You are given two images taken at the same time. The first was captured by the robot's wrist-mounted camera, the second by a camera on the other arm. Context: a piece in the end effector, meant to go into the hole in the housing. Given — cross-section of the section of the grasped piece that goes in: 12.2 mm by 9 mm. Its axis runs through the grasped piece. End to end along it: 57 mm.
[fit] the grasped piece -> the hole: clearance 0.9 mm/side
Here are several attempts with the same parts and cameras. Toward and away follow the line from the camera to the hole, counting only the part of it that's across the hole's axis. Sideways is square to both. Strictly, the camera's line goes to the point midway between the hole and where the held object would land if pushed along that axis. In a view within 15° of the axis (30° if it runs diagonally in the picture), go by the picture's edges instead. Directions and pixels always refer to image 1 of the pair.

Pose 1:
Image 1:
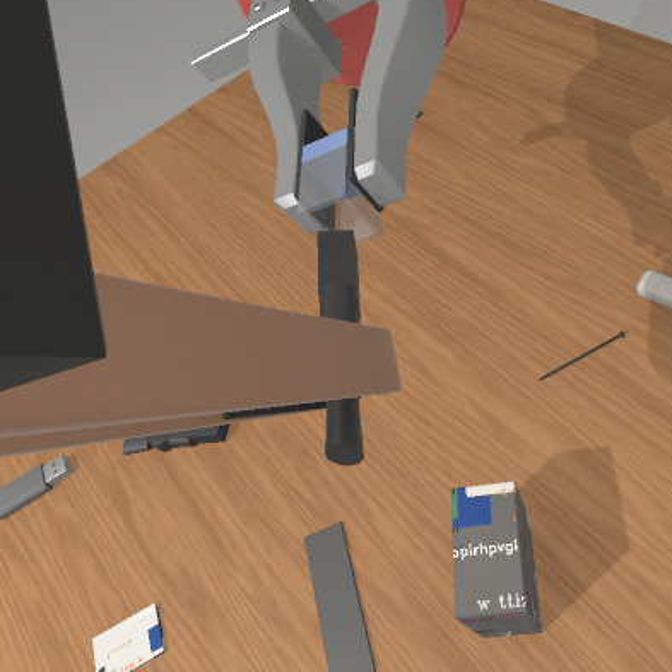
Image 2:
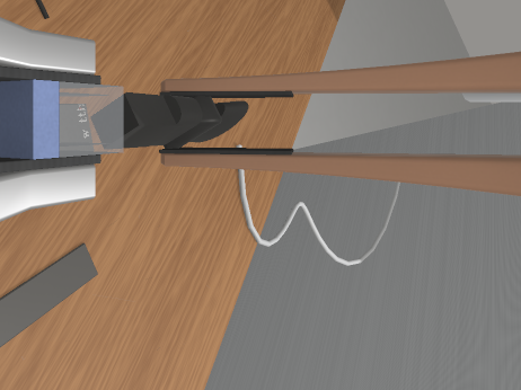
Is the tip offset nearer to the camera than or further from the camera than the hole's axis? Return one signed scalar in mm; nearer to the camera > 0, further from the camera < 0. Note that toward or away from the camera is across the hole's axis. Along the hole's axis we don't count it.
0

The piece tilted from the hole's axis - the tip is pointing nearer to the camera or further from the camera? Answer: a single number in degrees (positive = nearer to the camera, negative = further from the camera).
5.6

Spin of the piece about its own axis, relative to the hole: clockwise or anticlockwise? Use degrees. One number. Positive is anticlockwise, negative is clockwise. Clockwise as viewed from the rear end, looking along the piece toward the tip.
-28.9

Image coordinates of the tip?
(338, 242)

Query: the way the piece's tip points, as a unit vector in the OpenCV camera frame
[-0.11, -0.94, 0.33]

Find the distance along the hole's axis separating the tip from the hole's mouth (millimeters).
6 mm

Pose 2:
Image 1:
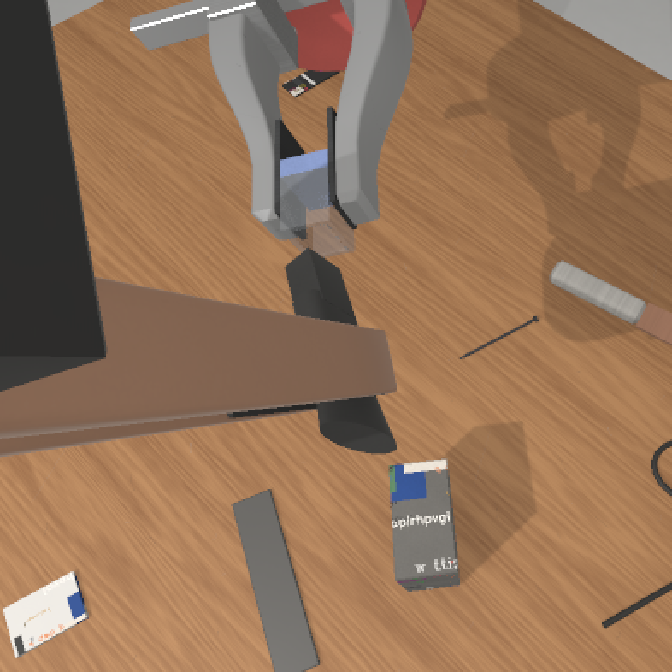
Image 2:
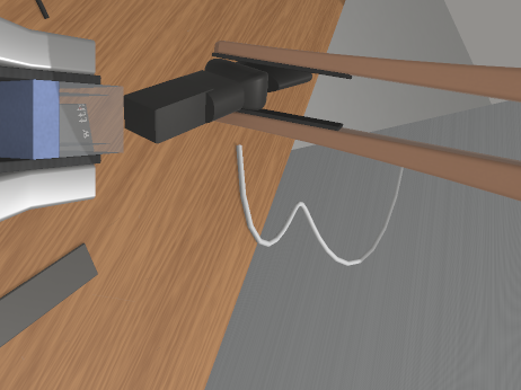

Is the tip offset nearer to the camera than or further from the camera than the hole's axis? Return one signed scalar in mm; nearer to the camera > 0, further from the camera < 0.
4

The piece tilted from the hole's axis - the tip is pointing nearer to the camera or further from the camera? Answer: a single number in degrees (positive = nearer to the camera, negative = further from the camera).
-18.2

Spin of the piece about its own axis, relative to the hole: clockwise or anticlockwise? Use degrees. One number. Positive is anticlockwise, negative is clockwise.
16.4

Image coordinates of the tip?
(312, 266)

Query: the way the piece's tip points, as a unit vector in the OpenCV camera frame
[-0.35, -0.77, 0.53]

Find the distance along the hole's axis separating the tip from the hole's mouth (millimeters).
11 mm

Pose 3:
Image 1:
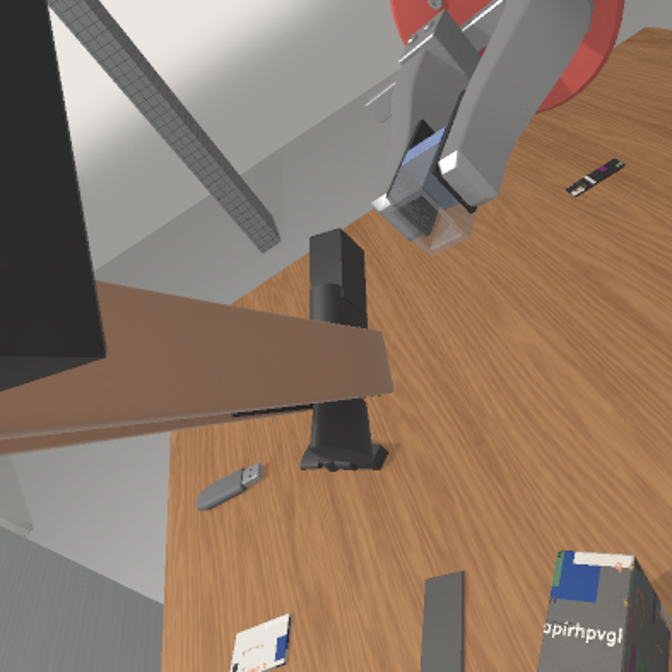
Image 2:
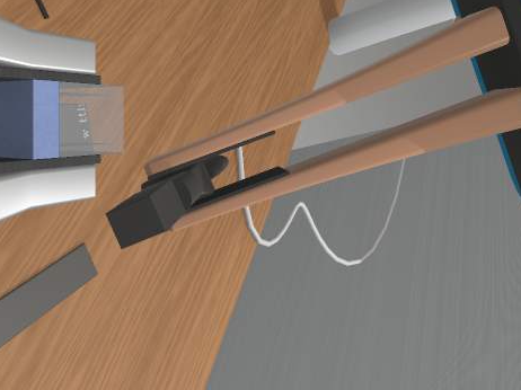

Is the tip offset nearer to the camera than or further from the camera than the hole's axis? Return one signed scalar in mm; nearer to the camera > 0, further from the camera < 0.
-17

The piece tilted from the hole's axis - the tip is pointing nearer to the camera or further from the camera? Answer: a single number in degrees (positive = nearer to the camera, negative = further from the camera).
4.5

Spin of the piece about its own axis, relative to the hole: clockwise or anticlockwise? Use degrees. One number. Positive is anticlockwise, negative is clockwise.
-22.3

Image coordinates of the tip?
(337, 242)

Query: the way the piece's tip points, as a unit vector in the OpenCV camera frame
[-0.11, -0.94, 0.33]

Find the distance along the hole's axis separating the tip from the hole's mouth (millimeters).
4 mm

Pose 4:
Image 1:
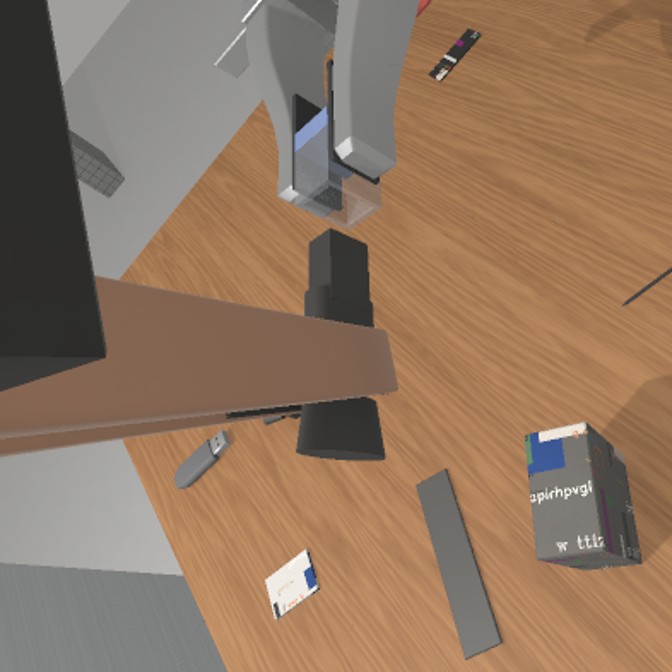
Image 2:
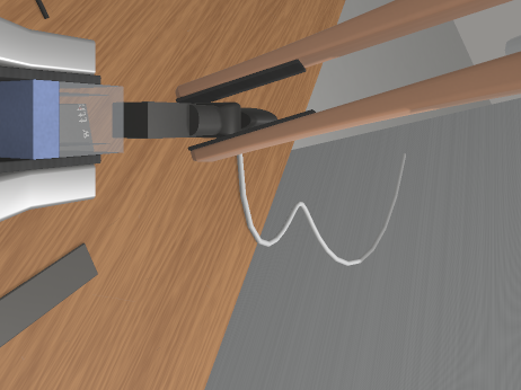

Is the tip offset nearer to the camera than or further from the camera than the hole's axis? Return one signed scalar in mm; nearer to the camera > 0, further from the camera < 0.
0

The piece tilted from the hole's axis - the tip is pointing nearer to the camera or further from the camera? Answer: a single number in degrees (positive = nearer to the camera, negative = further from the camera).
-0.1

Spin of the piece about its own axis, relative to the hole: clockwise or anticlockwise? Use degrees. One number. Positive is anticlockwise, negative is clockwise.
0.0

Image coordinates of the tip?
(338, 242)

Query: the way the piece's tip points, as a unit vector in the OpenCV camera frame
[-0.11, -0.94, 0.34]

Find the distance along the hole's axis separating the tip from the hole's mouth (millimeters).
11 mm

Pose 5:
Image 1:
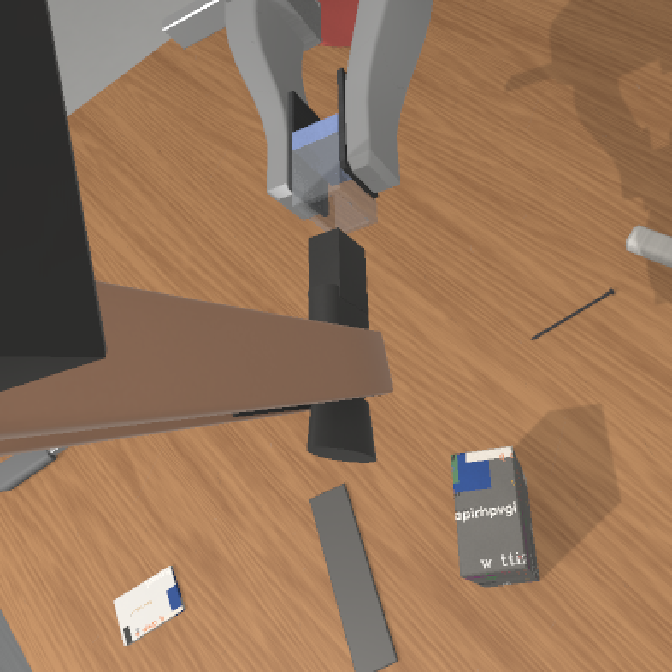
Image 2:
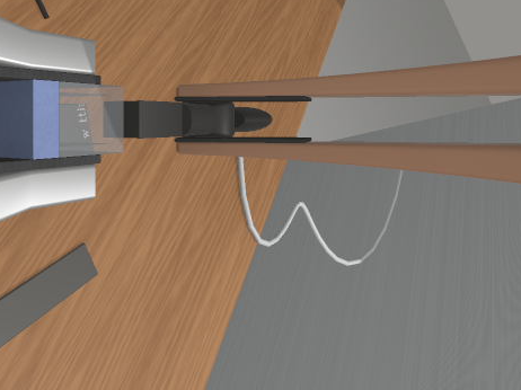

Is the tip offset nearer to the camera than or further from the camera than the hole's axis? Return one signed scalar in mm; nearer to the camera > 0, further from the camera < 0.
0

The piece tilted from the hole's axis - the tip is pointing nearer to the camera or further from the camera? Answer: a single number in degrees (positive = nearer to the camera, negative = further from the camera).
0.0

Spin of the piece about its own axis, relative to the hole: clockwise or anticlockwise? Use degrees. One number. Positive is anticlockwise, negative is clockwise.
0.0

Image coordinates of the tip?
(337, 242)

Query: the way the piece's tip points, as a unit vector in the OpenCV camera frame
[-0.11, -0.94, 0.33]

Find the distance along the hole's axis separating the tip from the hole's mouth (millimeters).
9 mm
